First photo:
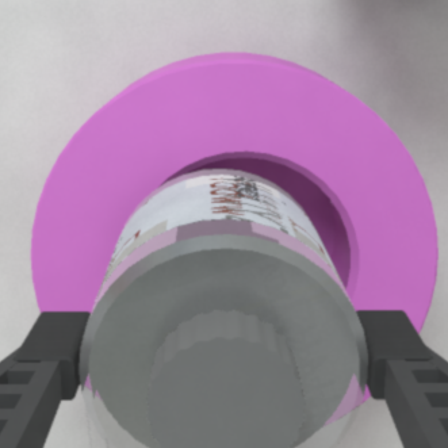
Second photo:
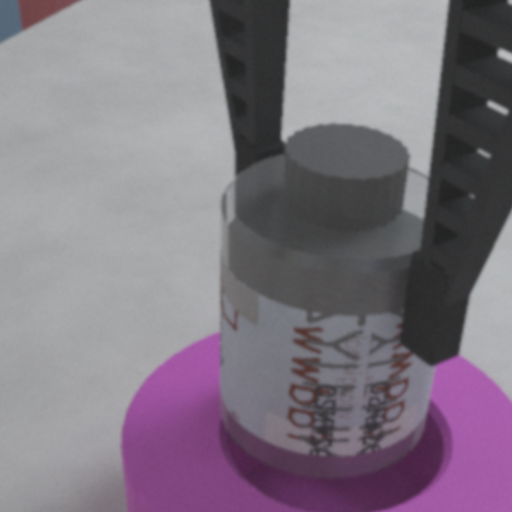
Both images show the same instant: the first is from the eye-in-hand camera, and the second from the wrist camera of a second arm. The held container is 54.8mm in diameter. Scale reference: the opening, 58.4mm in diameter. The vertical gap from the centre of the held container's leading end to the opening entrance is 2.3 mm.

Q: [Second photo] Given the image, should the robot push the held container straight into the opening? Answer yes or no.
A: No. Move the held container 4 mm to the right and 5 mm nearer to the camera. Then push it straight in.

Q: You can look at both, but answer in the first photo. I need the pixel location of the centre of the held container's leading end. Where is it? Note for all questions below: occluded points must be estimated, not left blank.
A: (218, 268)

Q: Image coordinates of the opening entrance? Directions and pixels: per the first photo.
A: (243, 266)

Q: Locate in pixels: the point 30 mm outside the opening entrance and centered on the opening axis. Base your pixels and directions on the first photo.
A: (246, 308)

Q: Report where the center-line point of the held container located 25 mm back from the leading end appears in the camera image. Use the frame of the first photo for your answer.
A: (220, 303)

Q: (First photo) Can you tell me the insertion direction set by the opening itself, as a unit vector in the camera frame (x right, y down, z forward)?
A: [0.00, -0.28, 0.96]

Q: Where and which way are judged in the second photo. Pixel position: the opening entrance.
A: (336, 432)

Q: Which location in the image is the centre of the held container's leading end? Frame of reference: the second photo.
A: (322, 412)

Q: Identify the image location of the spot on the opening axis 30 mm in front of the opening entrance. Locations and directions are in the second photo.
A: (345, 339)

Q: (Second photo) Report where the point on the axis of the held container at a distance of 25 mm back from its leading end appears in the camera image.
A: (329, 336)

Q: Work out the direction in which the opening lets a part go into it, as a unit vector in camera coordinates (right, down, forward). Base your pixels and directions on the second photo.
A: [-0.07, 0.76, 0.65]

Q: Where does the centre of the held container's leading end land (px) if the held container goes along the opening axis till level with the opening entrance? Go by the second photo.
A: (322, 418)

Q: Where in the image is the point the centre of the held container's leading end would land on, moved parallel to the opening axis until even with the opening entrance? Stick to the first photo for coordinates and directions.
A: (218, 266)
